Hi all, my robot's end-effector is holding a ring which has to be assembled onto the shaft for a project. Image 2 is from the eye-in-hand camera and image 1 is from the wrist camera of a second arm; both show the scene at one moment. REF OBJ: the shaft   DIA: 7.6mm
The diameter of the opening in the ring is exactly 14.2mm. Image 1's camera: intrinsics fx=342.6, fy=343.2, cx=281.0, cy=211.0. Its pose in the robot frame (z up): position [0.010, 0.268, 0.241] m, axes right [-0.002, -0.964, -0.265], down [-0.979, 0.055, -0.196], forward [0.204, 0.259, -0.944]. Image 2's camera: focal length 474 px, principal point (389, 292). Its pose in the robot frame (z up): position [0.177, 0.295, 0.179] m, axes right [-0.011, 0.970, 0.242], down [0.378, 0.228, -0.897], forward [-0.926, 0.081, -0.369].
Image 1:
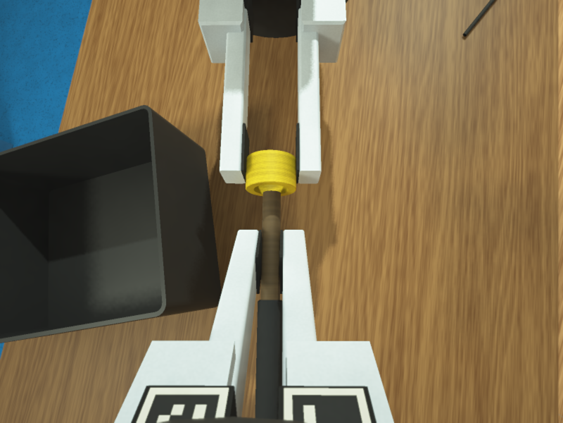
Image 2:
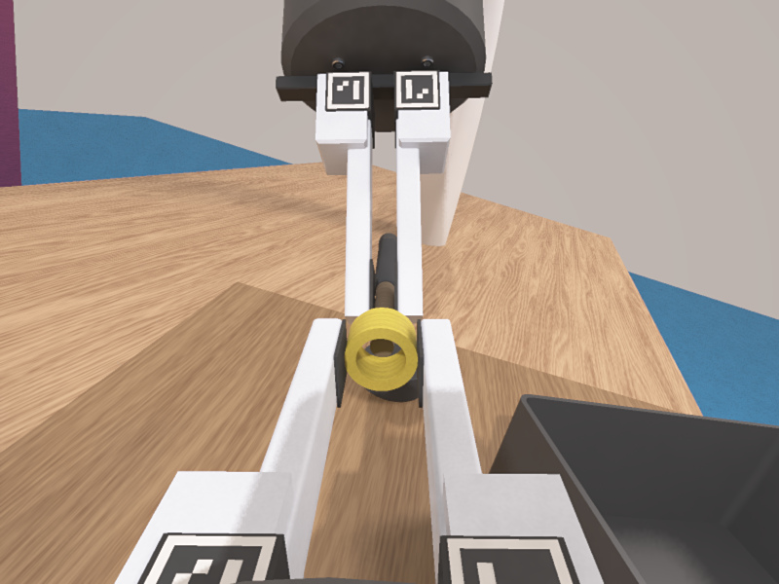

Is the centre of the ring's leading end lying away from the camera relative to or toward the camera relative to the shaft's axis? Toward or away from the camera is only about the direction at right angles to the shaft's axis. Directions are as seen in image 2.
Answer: toward
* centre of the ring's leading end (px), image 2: (382, 337)
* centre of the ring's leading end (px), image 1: (271, 189)
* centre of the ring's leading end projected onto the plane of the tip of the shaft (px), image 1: (270, 190)
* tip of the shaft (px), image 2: (381, 346)
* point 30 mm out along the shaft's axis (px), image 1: (272, 127)
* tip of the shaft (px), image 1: (271, 193)
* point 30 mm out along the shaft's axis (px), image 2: (377, 407)
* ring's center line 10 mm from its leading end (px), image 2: (381, 354)
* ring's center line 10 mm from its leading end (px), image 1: (271, 167)
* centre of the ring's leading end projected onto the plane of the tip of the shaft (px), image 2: (382, 337)
